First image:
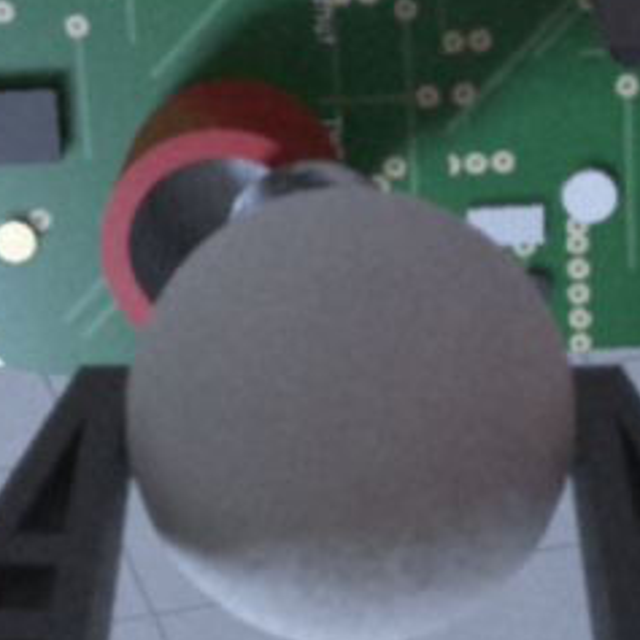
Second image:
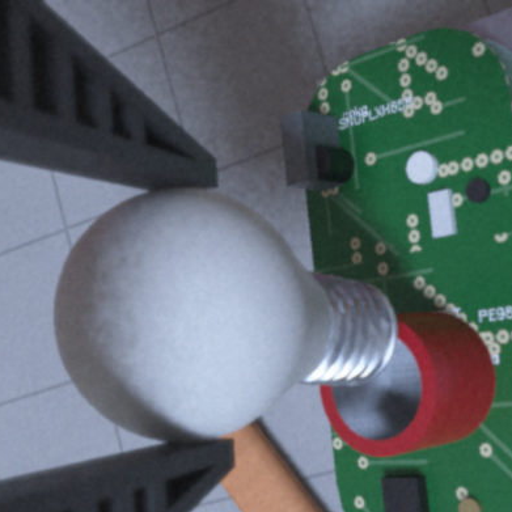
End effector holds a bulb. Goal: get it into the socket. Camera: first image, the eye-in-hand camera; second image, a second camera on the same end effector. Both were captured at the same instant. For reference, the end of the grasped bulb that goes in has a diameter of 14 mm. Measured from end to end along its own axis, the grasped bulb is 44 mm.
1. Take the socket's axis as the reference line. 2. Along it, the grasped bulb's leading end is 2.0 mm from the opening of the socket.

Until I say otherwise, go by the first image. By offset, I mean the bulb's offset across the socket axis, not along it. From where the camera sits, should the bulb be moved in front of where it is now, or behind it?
behind
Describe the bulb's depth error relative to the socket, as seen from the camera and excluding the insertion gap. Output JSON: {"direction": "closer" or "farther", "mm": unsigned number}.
{"direction": "closer", "mm": 1.8}
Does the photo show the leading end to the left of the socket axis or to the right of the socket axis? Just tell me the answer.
Right
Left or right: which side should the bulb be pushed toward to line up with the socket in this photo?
left
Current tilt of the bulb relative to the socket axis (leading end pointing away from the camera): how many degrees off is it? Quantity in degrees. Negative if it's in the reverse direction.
0.9
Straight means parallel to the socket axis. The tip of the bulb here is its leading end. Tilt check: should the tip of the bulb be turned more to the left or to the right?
right
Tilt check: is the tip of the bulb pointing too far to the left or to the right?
left
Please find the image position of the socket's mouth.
(221, 247)
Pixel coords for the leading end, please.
(310, 244)
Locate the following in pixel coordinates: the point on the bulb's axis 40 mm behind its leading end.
(367, 483)
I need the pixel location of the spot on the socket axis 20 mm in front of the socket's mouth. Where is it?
(201, 348)
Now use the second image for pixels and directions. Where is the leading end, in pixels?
(356, 333)
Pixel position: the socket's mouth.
(374, 385)
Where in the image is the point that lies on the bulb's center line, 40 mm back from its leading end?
(111, 307)
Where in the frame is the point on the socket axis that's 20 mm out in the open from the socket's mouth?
(272, 398)
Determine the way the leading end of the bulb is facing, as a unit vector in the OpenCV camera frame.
[0.68, 0.08, 0.73]
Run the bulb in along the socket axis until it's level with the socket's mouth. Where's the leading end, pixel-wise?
(365, 332)
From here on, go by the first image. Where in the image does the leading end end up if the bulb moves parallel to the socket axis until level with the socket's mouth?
(311, 235)
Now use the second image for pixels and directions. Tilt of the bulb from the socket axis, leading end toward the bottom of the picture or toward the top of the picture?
Down
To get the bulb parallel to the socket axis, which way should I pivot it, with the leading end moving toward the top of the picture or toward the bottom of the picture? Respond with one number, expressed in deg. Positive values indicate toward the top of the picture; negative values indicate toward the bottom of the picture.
5.7
